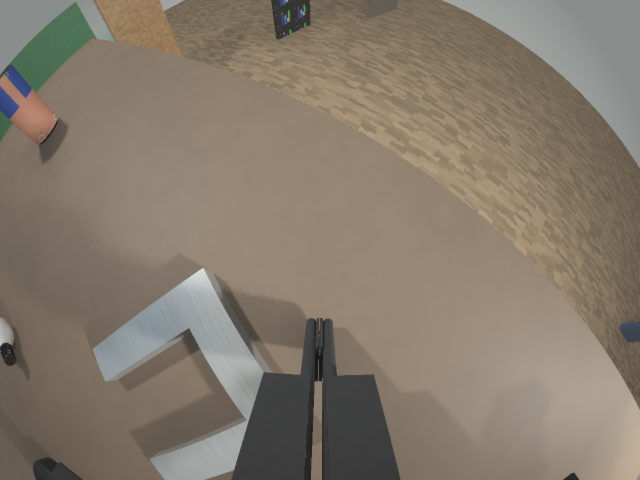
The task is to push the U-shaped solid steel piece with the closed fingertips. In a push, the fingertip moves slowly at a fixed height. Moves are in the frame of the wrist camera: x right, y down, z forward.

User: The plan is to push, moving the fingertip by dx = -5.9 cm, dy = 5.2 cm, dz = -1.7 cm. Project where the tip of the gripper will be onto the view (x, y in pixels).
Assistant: (205, 426)

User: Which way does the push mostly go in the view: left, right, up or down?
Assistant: left

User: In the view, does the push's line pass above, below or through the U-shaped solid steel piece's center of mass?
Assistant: Below it

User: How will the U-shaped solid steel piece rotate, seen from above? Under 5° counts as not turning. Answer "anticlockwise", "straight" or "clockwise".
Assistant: clockwise
